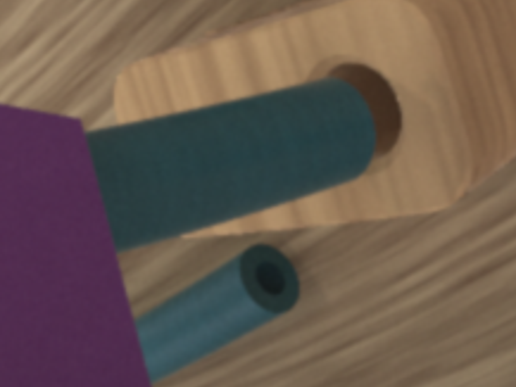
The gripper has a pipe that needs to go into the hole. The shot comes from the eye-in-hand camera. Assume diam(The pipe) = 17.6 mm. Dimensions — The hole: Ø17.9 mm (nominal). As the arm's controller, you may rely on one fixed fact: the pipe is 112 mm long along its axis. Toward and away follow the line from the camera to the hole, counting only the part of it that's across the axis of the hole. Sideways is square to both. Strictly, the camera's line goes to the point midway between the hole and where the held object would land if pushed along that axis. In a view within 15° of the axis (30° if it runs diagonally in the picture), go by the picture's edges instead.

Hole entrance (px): x=351, y=115
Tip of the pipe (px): x=335, y=130
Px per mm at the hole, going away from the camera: 4.5
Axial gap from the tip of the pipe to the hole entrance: 9.2 mm
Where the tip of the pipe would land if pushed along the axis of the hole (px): x=367, y=112

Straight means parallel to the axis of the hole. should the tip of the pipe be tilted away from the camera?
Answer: yes

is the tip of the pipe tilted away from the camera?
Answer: no

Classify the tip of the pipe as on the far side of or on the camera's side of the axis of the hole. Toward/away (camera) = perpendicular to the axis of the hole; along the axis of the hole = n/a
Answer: Camera's side

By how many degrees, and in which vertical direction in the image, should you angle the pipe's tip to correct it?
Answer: 9° up
